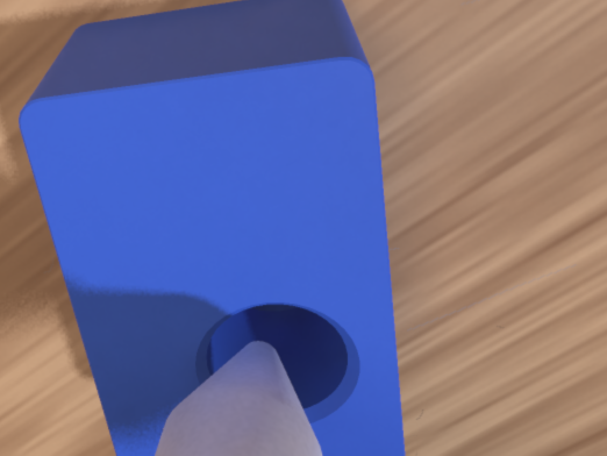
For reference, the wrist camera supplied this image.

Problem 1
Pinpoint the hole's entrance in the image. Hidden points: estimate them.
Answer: (276, 368)

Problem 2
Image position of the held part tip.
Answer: (260, 355)

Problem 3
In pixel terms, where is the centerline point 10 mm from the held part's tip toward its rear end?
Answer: (250, 407)

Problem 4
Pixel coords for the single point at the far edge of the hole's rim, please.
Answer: (278, 420)

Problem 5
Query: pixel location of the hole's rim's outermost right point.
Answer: (349, 367)

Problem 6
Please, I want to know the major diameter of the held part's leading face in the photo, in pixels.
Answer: 35 px

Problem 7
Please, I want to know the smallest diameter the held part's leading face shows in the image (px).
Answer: 27 px

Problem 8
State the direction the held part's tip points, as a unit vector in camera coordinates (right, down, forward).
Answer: [0.22, -0.37, 0.90]

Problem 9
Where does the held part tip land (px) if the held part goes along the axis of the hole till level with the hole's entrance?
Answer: (260, 352)

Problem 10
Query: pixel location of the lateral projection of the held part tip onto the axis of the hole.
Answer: (277, 370)

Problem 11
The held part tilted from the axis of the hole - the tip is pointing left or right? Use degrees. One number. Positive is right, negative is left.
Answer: 8

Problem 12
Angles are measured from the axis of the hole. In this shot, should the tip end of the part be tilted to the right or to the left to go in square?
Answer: It should be tilted to the left.

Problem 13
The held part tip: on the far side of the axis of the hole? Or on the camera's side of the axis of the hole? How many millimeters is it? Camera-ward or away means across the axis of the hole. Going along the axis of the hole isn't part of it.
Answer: Camera's side, 2.9 mm

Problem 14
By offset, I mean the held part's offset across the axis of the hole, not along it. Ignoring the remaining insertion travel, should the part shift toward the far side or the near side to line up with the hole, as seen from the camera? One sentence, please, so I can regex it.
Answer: It should shift toward the far side.

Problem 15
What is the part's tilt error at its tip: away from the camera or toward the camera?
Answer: The tip is off by 3° away from the camera.

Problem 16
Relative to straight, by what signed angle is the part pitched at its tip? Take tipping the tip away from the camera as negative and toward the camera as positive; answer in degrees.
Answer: -3°
